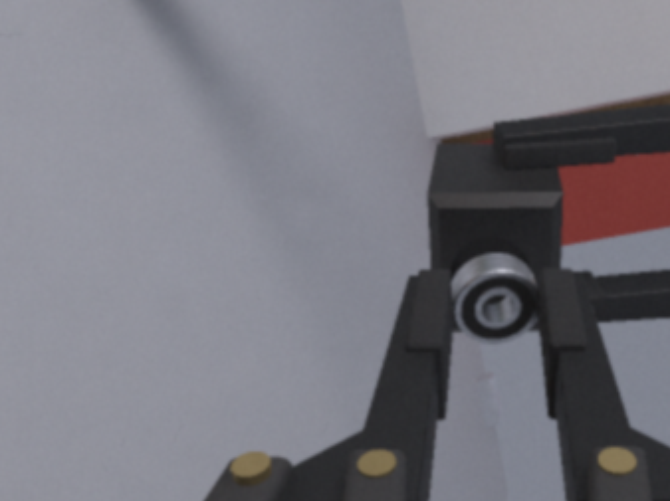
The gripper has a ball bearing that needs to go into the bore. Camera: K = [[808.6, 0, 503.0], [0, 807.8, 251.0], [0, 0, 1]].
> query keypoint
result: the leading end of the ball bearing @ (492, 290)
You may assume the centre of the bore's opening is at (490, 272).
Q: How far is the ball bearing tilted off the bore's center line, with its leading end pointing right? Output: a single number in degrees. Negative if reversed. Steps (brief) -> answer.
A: Leading end at (492, 290)
10 mm back along its center line: (501, 320)
If it were straight, that would be at (492, 317)
The difference has a component of 8.4 px right
At about 5.57 px/mm, that's 8.4 / 5.57 = 1.5 mm
Its back end leans asin(1.5 / 10) = 9° that way, so its leading end points left
Answer: -9

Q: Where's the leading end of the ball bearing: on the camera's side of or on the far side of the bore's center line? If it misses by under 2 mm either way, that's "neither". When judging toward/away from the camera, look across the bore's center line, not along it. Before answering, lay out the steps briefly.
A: Leading end at (492, 290), bore at (490, 272)
Gap along the axis ≈ 20.9 mm
Pushed straight in, it lands at (492, 244)
Its miss has a component of 28.0 px towards the camera
Scale that way ≈ 4.16 px/mm
Offset = 28.0 / 4.16 = 6.7 mm
Answer: camera's side

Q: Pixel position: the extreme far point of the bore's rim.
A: (490, 306)

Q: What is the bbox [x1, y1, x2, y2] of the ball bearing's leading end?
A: [450, 253, 534, 326]

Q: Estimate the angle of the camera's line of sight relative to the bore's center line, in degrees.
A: 27

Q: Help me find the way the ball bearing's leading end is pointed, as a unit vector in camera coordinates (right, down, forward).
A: [-0.16, -0.48, 0.86]
